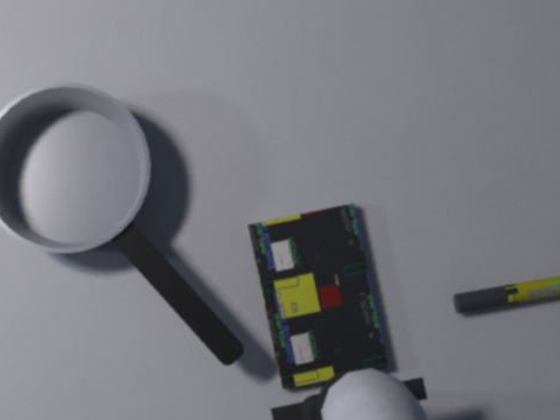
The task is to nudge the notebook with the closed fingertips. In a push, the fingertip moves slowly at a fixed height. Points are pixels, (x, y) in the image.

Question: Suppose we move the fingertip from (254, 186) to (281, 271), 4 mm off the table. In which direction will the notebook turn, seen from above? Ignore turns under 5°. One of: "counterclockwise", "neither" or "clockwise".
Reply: counterclockwise
